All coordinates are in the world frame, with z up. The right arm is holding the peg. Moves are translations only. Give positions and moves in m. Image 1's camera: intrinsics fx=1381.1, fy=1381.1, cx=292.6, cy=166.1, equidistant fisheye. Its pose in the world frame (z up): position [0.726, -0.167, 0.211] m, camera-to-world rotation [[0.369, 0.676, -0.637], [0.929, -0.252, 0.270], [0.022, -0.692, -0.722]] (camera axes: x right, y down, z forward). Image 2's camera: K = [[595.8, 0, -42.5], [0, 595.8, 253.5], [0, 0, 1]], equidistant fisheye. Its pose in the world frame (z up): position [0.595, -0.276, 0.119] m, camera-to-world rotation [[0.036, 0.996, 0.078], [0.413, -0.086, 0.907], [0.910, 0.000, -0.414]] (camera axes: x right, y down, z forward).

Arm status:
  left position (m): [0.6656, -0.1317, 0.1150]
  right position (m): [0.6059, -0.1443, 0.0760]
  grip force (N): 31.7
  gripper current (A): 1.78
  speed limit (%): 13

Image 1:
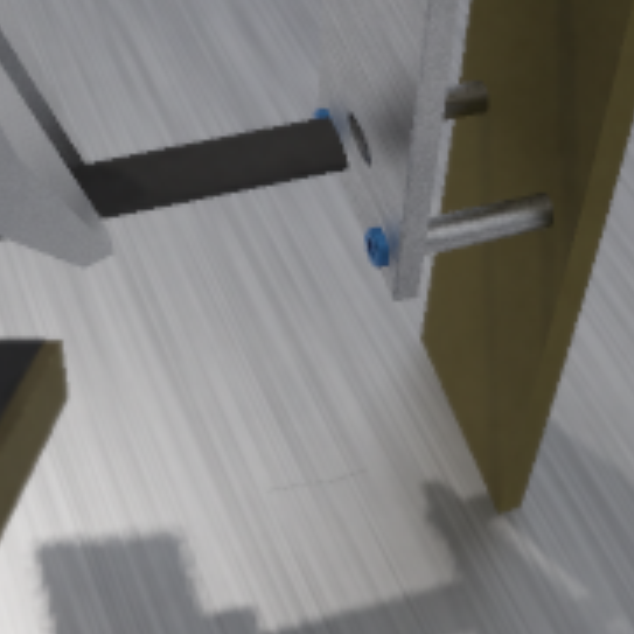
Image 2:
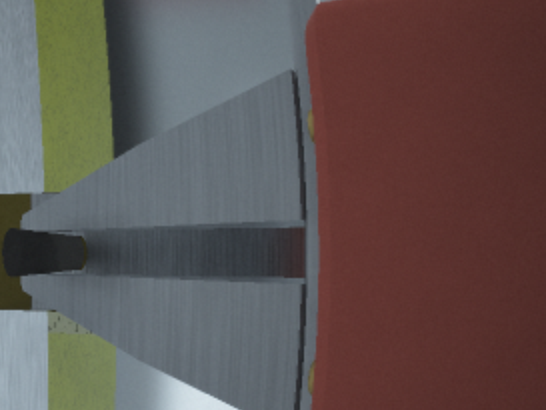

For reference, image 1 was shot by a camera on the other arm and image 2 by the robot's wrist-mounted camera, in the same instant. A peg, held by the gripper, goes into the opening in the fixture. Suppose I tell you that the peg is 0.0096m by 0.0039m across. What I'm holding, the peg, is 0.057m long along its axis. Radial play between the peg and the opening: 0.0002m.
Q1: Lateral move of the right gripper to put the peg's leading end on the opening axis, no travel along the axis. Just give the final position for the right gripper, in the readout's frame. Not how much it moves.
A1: [0.6059, -0.1443, 0.0760]
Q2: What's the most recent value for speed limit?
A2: 13%
